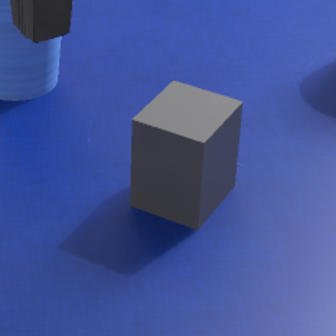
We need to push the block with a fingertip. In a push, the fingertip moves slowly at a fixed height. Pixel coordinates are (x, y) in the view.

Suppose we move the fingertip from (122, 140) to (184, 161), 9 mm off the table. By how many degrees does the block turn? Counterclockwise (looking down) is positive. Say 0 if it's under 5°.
-37
